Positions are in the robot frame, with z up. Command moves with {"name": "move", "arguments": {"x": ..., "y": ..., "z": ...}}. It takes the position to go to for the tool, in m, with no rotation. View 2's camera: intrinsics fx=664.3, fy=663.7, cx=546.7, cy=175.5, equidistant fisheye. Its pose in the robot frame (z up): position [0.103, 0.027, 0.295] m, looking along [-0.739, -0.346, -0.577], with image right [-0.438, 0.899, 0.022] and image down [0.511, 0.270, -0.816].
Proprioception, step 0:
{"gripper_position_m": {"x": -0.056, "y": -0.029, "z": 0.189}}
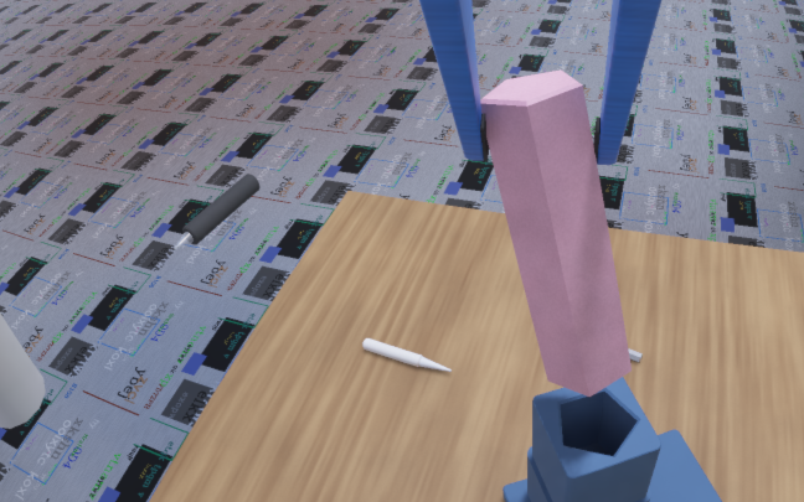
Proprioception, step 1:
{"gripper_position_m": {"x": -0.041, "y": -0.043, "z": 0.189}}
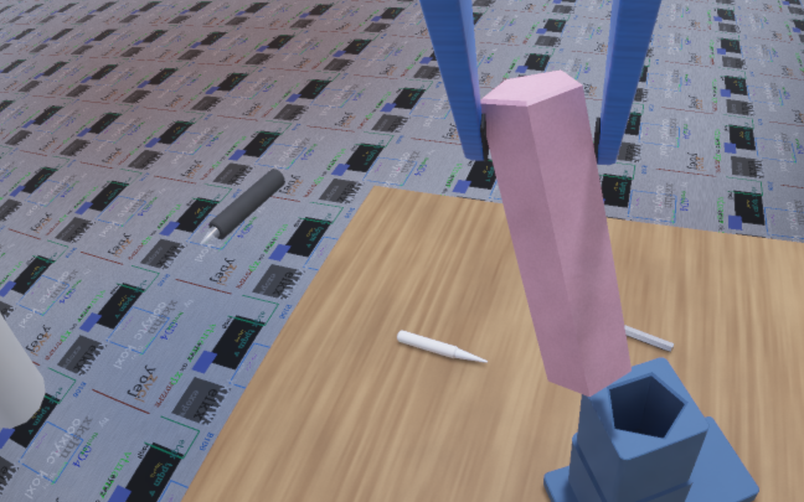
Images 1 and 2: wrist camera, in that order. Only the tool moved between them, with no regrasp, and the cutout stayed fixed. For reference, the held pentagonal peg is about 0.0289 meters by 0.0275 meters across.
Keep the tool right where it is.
{"name": "move", "arguments": {"x": -0.041, "y": -0.043, "z": 0.189}}
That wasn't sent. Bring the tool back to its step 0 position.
{"name": "move", "arguments": {"x": -0.056, "y": -0.029, "z": 0.189}}
